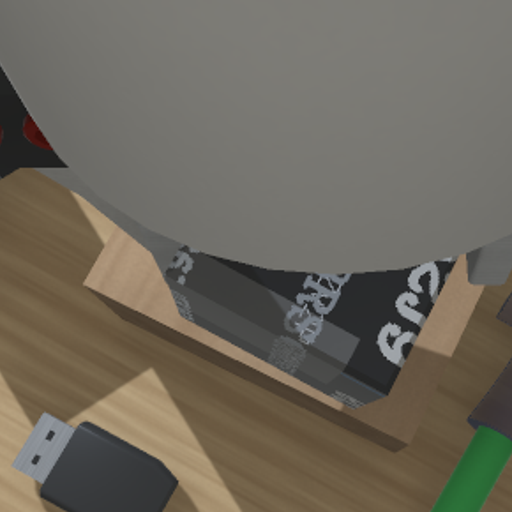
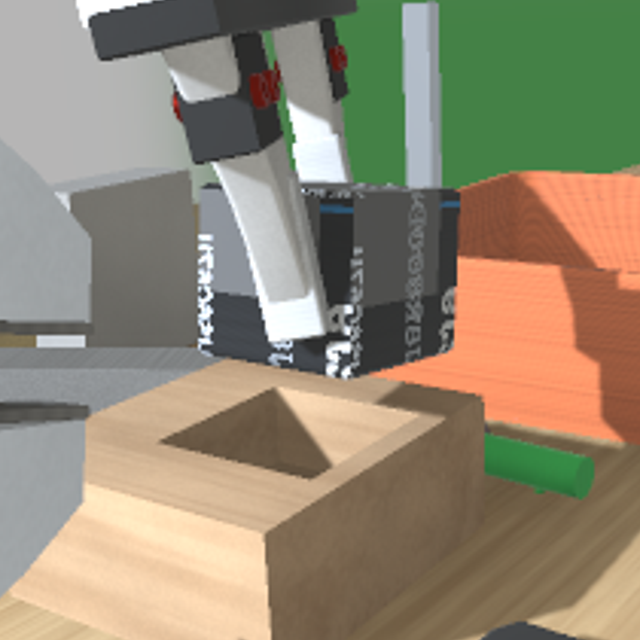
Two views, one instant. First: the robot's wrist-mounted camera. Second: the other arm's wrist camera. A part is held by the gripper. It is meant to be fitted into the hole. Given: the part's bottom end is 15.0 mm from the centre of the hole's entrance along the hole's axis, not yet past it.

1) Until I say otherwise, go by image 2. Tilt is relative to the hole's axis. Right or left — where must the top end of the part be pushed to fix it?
It must be pushed to the left.
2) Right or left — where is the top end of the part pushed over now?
It is pushed over to the right.
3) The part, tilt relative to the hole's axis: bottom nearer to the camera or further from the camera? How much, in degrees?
6° nearer
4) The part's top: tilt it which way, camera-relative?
Toward the camera.
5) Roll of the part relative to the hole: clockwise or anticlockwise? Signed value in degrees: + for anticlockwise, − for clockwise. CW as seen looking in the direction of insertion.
-1
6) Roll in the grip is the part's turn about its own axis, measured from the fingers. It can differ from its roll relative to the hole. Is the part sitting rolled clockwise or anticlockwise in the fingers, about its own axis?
clockwise
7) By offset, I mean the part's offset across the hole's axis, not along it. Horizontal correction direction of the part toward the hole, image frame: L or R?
L
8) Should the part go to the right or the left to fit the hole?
It should go to the left.
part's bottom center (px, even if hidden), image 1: [312, 280]
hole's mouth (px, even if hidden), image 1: [308, 263]
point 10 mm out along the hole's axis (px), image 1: [307, 247]
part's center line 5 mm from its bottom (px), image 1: [315, 274]
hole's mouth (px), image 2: [291, 427]
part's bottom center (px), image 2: [329, 353]
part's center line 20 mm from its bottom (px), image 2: [331, 250]
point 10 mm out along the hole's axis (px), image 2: [288, 379]
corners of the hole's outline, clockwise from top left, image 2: [155, 442], [275, 386], [421, 414], [311, 480]
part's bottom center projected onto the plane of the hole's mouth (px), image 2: [332, 426]
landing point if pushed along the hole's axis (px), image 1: [313, 302]
